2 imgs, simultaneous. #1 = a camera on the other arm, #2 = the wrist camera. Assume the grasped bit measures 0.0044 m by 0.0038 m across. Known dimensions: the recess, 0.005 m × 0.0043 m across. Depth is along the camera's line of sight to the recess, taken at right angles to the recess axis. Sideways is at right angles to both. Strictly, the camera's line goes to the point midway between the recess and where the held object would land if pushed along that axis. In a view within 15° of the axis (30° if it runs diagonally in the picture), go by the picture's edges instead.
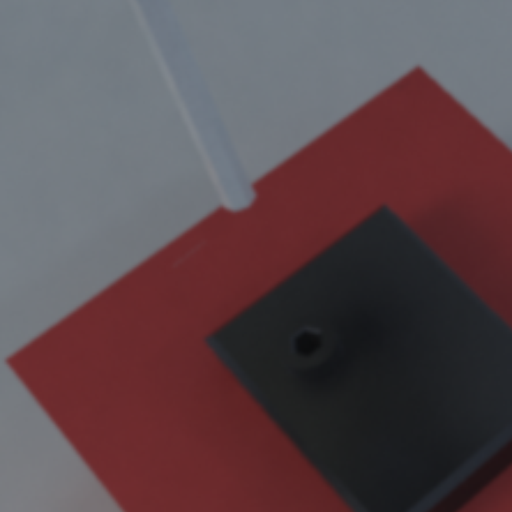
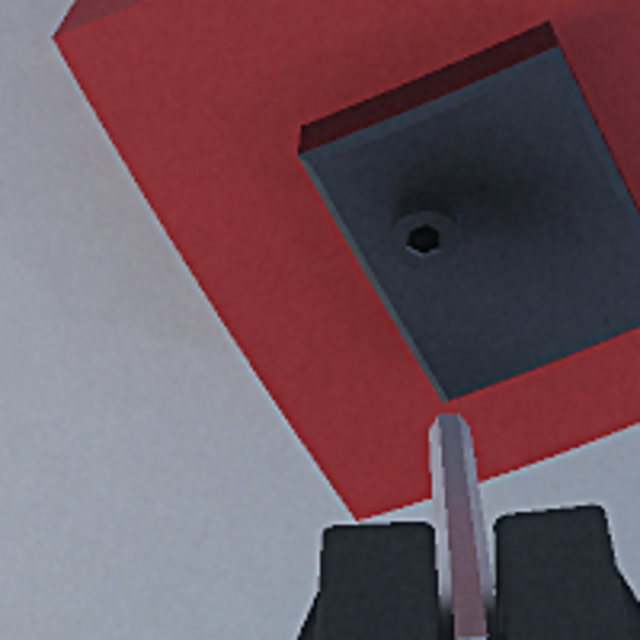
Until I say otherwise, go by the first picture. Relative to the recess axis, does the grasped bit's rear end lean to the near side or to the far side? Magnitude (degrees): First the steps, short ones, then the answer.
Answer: If it were straight, the grasped bit would be seen about 37° from end-on
It's seen about 58° from end-on
Its rear end leans 58 - 37 = 21° to the far side, so its leading end points to the near side
So: 21 degrees to the far side
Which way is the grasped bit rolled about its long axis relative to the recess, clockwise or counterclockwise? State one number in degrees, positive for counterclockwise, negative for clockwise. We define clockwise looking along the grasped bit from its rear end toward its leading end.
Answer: -21
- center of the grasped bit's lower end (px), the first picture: [240, 202]
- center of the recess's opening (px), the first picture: [306, 341]
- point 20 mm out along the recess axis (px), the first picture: [273, 284]
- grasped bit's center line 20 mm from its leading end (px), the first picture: [185, 81]
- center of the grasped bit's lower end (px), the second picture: [449, 429]
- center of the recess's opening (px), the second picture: [424, 241]
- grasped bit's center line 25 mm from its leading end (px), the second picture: [457, 510]
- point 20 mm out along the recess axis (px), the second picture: [429, 322]
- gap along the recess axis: 42.0 mm
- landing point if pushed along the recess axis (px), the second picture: [436, 237]
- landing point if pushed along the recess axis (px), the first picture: [315, 336]
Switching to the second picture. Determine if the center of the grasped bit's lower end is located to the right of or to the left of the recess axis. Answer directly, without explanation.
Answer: right
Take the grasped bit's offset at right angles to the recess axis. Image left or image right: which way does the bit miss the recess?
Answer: Image right
